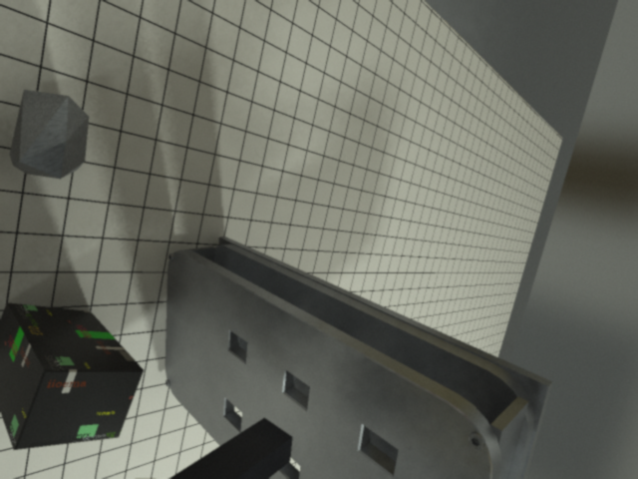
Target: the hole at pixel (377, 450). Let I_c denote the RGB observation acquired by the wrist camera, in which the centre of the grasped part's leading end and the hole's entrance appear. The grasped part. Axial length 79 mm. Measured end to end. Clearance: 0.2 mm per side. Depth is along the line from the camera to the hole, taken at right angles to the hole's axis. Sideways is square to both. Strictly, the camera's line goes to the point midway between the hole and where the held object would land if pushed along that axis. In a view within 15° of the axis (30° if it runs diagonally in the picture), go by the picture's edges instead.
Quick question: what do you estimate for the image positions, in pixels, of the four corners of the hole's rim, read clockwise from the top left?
(362, 426), (396, 450), (391, 476), (358, 450)

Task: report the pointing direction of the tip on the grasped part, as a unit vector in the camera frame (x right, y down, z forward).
[0.63, -0.12, 0.77]

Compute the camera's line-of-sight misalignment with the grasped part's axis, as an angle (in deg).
54.1

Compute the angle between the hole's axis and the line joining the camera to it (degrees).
48.0

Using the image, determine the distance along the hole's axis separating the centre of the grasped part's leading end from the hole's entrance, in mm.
19.1

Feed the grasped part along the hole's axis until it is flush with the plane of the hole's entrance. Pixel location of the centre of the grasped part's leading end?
(319, 414)

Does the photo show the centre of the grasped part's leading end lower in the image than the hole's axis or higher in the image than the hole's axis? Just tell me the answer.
Higher

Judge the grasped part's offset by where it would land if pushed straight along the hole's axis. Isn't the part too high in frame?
Yes

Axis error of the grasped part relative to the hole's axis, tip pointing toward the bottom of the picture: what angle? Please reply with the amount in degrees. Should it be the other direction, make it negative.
-5.0

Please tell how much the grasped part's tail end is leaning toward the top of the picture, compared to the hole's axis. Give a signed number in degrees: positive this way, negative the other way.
-5.0

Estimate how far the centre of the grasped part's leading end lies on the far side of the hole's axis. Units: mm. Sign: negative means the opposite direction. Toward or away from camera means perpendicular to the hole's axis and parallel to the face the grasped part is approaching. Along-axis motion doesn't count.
+16.7

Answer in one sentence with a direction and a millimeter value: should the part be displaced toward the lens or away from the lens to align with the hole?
It should be displaced 16.7 mm toward the lens.

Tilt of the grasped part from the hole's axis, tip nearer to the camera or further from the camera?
Further

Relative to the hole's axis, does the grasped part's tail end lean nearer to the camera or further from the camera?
Nearer
